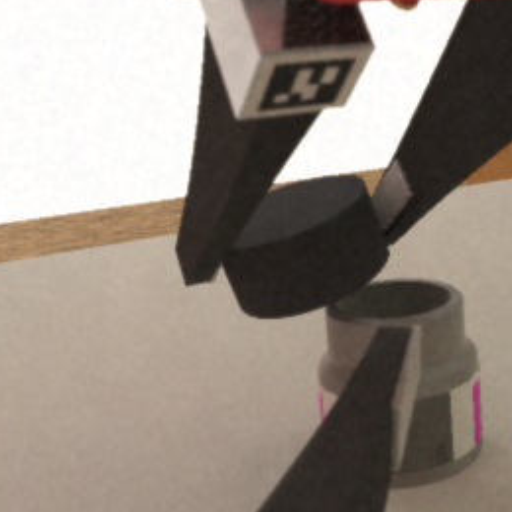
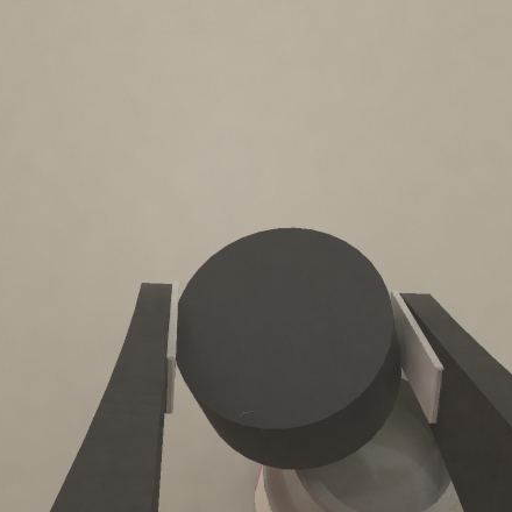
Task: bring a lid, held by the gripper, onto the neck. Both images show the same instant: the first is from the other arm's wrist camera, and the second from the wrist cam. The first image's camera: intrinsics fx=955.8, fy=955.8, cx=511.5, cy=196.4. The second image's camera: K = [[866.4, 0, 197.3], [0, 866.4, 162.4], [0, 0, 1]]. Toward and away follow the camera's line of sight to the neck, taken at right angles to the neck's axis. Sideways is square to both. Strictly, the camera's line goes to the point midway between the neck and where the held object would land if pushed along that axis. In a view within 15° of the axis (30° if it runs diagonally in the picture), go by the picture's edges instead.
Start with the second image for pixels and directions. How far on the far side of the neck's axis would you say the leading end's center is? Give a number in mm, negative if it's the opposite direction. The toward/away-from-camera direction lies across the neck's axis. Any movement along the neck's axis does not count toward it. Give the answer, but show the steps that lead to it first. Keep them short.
The second image: leading end at (297, 368), neck at (380, 441)
The first image: leading end at (315, 276), neck at (394, 298)
Let g be the gap along the axis, d the offset away from the second image's camera, and s the offset to the right in the second image
s ≈ -19.1 mm
In the second image it looks 3.7 mm out along the axis: 0.42 g + 0.9 d + 0.12 s = 3.7
In the first image it looks 7.0 mm out along the axis: 0.95 g + 0.32 d + 0.01 s = 7.0
Solving: g = 6.3 mm, d = 3.7 mm
Answer: 3.7
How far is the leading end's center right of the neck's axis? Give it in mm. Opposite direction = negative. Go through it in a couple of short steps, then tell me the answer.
Leading end at (297, 368), neck at (380, 441)
Gap along the axis ≈ 6.3 mm
Pushed straight on, it lands at (293, 382)
Its miss has a component of 102.1 px left
Scale that way ≈ 5.35 px/mm
Offset = 102.1 / 5.35 = 19.1 mm
Answer: -19.1
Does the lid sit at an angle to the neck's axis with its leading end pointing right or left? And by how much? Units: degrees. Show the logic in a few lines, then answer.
Leading end at (297, 368)
10 mm back along its center line: (288, 344)
If it were straight, that would be at (304, 343)
The difference has a component of 14.3 px left
At about 5.56 px/mm, that's 14.3 / 5.56 = 2.6 mm
Its upper end leans asin(2.6 / 10) = 15° that way, so its leading end points right
Answer: right, 15 deg
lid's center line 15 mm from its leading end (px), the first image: (294, 224)
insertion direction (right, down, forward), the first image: [0.03, 0.97, 0.22]
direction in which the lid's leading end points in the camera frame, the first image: [0.27, 0.89, 0.37]
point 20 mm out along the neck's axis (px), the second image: (403, 396)
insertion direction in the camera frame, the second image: [-0.04, 0.63, 0.78]
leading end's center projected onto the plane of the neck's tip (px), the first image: (317, 300)
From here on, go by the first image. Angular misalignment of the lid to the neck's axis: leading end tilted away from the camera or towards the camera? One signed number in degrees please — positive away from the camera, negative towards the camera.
7
